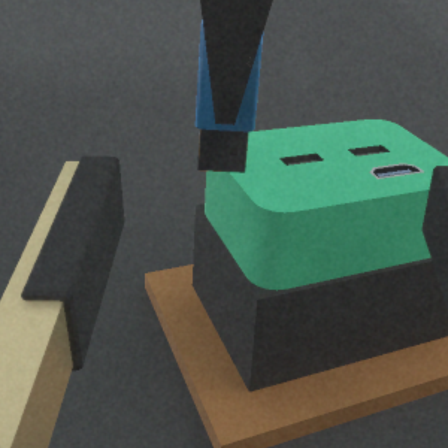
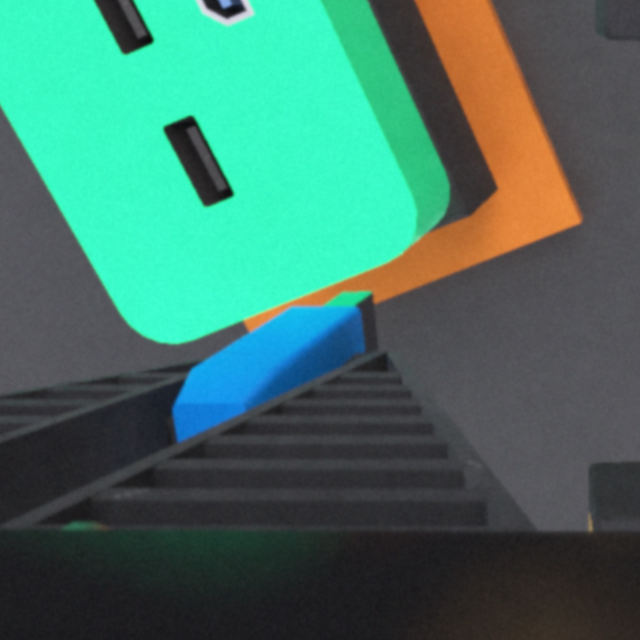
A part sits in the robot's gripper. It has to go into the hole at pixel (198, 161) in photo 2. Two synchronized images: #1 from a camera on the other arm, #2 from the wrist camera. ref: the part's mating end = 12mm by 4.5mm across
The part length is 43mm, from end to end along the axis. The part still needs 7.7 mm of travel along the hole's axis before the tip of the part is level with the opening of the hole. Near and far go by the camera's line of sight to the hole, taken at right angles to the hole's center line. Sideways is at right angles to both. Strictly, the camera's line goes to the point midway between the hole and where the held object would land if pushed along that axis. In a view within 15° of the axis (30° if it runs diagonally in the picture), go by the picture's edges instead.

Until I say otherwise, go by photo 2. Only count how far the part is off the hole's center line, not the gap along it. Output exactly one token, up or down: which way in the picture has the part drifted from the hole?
down
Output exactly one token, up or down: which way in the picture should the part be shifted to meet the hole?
up
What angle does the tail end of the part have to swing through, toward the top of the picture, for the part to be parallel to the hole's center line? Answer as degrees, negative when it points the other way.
-2
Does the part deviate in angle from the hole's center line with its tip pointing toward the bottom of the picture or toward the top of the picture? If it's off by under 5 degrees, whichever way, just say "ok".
ok
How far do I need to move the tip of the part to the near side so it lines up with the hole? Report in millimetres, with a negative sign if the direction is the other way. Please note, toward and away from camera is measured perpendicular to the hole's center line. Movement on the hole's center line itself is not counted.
-10.2
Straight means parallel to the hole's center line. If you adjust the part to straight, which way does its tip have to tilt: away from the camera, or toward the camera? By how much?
Away from the camera, 2 degrees
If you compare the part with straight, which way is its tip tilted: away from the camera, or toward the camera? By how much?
Toward the camera, 2 degrees
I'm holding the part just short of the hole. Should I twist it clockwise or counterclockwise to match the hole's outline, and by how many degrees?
Counterclockwise, 21 degrees.
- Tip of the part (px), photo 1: (221, 168)
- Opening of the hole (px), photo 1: (301, 159)
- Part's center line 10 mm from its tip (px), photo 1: (224, 131)
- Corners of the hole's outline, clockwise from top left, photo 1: (278, 157), (316, 153), (325, 160), (286, 165)
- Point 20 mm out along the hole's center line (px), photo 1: (308, 95)
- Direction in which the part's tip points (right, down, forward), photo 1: [-0.09, 0.94, 0.32]
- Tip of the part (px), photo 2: (361, 331)
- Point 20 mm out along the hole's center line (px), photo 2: (123, 182)
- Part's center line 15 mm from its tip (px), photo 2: (322, 365)
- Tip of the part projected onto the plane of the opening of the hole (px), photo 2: (377, 316)
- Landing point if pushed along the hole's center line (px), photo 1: (219, 195)
